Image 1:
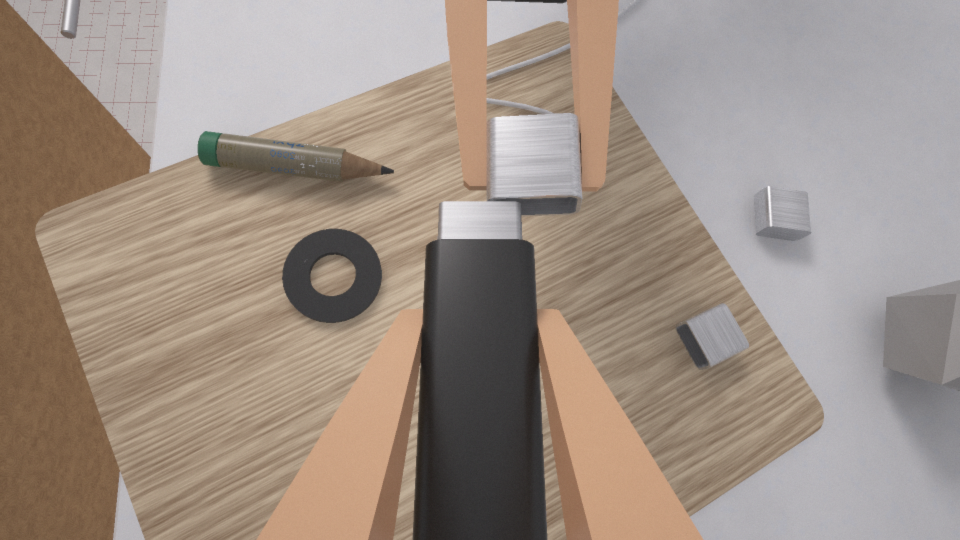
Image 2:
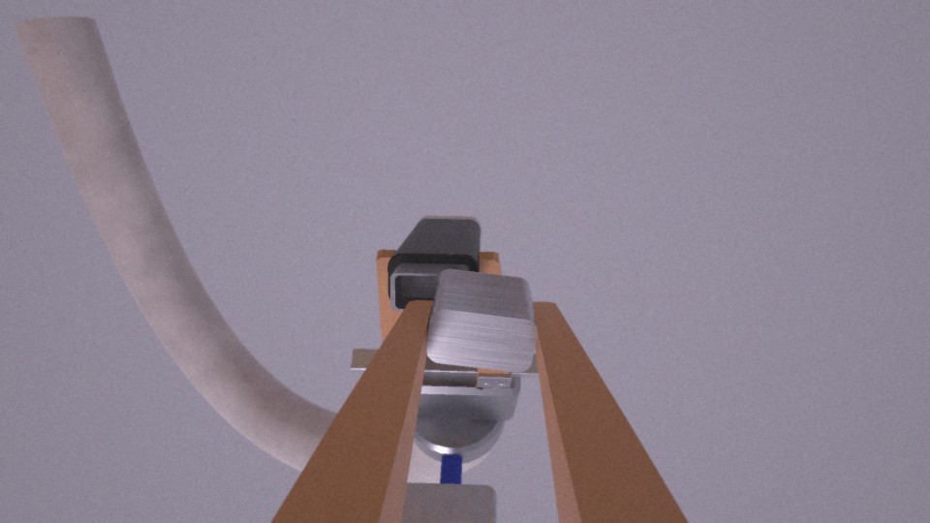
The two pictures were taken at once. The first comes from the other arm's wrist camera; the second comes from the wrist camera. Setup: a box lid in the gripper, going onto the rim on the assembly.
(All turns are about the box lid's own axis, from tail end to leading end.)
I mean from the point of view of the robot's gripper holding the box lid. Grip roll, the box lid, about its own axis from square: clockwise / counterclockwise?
clockwise
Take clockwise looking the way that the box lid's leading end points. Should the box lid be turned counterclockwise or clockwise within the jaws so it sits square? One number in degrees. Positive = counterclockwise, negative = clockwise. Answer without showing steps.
7
